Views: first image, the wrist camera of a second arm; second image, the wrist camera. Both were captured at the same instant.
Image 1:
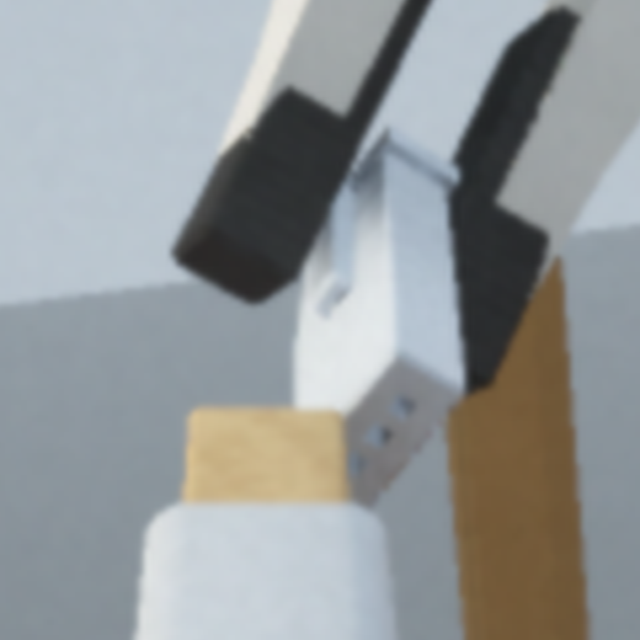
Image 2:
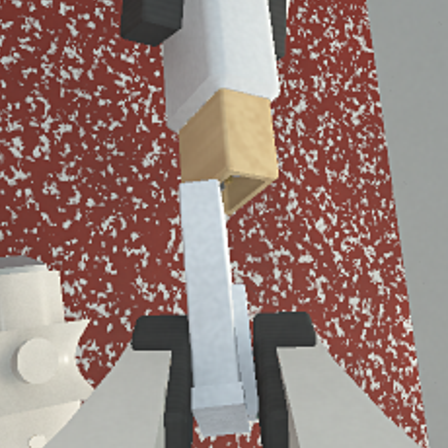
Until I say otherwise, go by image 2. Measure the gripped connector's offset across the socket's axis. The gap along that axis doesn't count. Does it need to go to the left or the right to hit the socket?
right
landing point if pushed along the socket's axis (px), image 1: (381, 463)
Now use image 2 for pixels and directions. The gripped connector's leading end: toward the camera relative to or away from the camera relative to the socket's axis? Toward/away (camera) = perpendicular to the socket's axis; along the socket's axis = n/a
toward
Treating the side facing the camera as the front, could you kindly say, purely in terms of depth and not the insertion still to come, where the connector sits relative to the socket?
In front of it
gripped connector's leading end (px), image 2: (202, 199)
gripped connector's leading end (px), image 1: (378, 436)
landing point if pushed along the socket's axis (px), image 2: (200, 177)
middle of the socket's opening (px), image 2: (229, 193)
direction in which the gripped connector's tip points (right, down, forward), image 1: [-0.03, 0.50, -0.87]
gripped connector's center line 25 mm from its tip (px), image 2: (222, 420)
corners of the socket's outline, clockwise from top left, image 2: (194, 206), (231, 174), (267, 180), (228, 211)
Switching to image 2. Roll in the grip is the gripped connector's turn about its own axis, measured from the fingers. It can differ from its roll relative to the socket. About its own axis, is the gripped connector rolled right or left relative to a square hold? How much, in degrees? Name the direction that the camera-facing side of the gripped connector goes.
left, 4 deg
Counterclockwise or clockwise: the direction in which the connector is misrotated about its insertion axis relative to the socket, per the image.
counterclockwise
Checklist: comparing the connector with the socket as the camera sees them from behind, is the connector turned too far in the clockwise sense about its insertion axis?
No
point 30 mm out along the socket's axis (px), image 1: (266, 271)
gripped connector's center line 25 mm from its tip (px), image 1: (371, 214)
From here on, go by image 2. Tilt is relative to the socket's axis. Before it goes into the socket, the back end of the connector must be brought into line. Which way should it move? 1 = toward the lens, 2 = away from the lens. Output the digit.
2
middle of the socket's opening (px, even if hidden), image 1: (266, 513)
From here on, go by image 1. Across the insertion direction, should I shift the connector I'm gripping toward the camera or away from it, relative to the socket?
I should shift it away from the camera.
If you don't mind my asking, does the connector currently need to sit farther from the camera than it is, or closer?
farther
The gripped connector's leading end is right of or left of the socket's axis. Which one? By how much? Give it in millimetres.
right, 5.7 mm
